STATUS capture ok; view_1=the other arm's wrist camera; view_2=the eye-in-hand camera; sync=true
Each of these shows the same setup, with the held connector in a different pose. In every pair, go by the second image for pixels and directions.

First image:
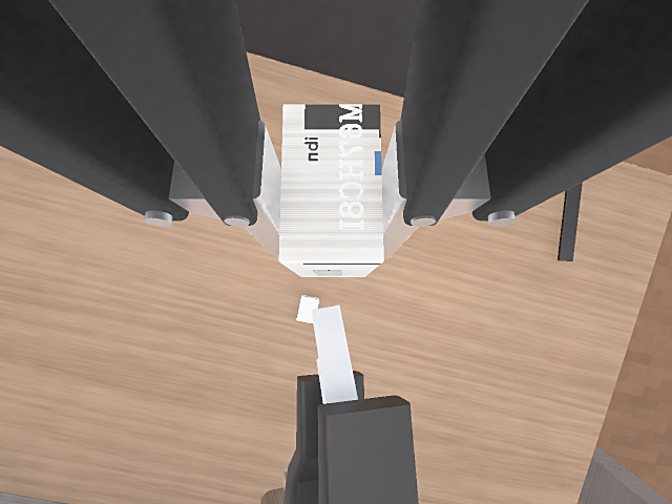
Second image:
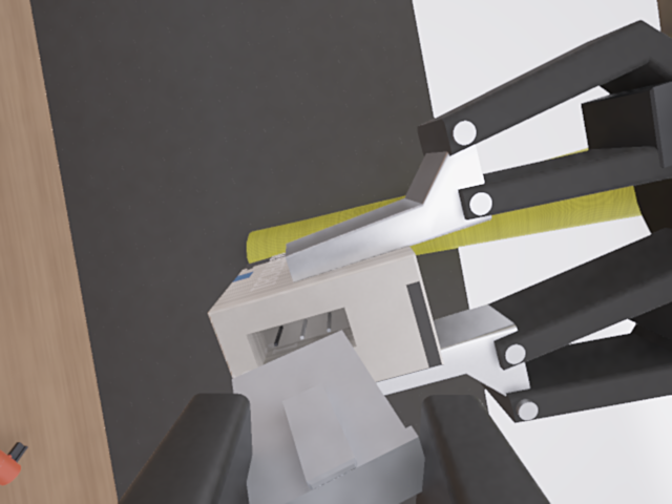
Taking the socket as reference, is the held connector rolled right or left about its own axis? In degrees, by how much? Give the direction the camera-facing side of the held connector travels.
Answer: left, 2°
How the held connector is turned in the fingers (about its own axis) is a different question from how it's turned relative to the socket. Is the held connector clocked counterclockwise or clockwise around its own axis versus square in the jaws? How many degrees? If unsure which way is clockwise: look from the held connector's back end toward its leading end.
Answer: counterclockwise, 18°
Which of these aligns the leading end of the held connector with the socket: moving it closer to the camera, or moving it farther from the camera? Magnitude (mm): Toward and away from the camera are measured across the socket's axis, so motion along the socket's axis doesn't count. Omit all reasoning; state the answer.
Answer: farther, 0.1 mm
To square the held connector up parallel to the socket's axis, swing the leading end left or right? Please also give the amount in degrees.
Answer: right, 18°
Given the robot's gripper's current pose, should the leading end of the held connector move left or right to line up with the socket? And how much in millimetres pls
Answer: 0.0 mm
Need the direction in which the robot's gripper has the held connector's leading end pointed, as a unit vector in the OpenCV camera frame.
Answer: [-0.29, -0.31, 0.90]
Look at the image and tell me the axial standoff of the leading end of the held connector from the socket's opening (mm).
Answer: 13.6 mm

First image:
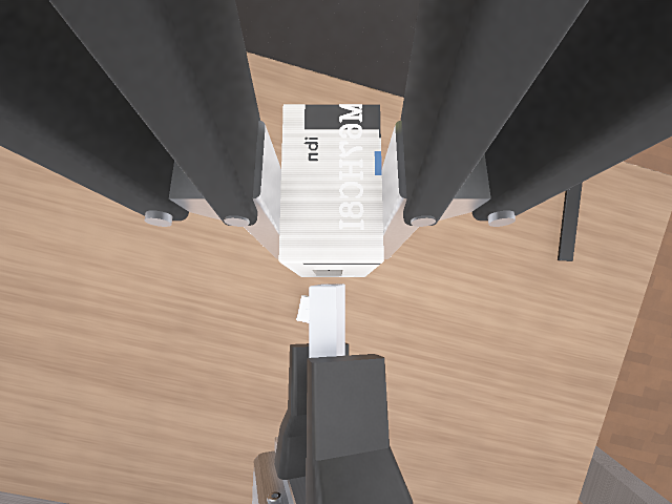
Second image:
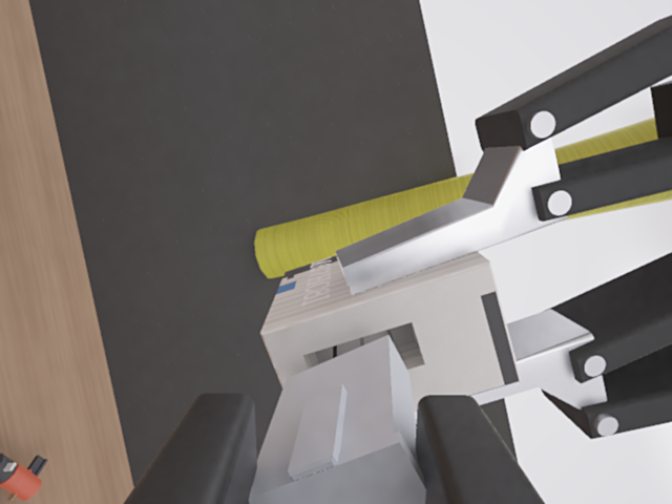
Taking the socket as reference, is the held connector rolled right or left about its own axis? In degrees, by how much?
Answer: left, 9°
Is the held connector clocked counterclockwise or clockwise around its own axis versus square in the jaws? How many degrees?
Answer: counterclockwise, 28°
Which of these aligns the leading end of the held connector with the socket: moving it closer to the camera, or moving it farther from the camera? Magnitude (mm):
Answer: closer, 0.9 mm
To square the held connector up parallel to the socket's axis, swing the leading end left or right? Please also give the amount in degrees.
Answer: left, 5°
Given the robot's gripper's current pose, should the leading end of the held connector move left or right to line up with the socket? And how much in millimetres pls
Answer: right, 3.4 mm
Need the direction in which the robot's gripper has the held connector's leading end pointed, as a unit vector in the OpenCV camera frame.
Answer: [0.09, -0.27, 0.96]
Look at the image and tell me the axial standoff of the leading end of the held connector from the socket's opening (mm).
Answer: 3.6 mm

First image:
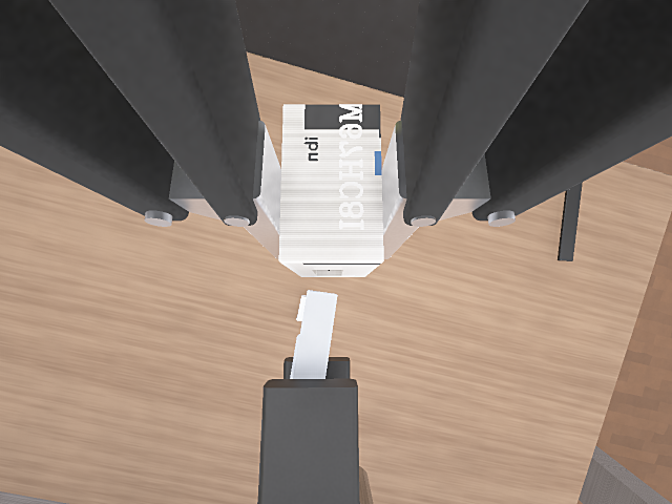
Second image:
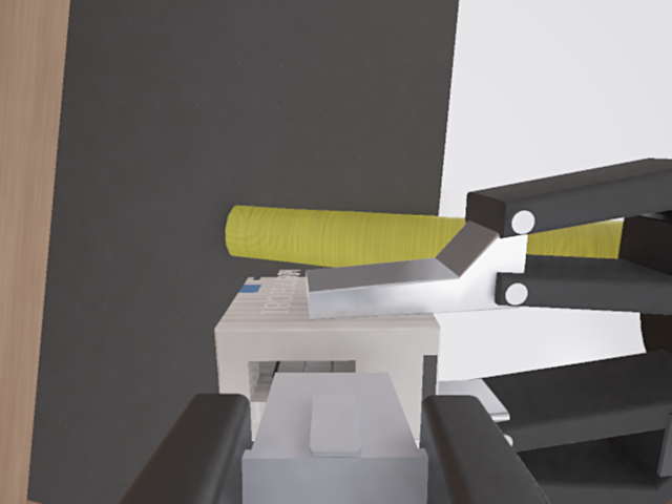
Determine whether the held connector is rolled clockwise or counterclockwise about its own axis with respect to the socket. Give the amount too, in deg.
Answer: clockwise, 1°
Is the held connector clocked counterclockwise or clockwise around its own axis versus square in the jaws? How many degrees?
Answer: 0°
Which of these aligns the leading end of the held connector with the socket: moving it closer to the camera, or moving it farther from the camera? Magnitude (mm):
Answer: farther, 1.9 mm
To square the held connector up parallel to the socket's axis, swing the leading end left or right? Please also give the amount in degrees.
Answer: right, 1°
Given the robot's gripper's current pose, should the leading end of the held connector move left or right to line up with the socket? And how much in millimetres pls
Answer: left, 6.0 mm
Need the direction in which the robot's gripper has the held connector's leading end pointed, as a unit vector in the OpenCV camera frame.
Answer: [-0.02, -0.09, 1.00]
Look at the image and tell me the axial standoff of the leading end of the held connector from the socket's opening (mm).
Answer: 7.0 mm
